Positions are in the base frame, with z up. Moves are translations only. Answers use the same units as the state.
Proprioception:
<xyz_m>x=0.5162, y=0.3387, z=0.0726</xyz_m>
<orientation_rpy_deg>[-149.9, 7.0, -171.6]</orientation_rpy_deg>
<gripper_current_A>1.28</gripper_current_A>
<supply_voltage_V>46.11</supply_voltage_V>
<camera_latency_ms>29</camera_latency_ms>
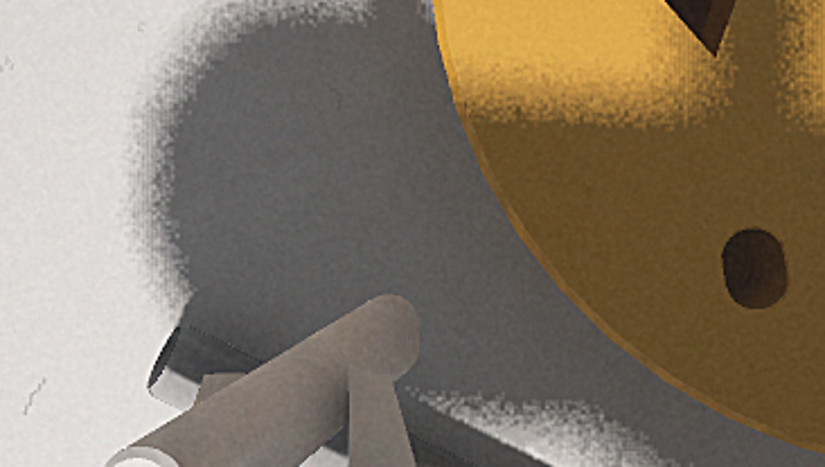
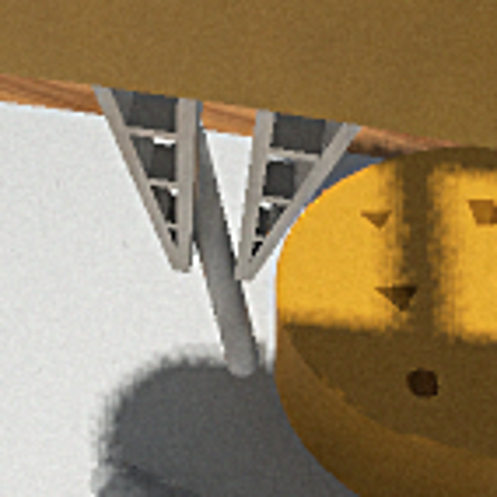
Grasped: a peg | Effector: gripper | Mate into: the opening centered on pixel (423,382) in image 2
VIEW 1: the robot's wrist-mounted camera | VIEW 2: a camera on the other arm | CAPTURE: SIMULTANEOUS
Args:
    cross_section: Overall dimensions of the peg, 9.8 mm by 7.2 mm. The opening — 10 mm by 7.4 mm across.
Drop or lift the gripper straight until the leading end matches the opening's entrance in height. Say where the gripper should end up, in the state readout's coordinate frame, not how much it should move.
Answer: x=0.5162, y=0.3387, z=0.0627
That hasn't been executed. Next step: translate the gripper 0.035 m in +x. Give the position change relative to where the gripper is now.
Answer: x=0.0350, y=0.0000, z=0.0000
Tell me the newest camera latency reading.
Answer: 29 ms
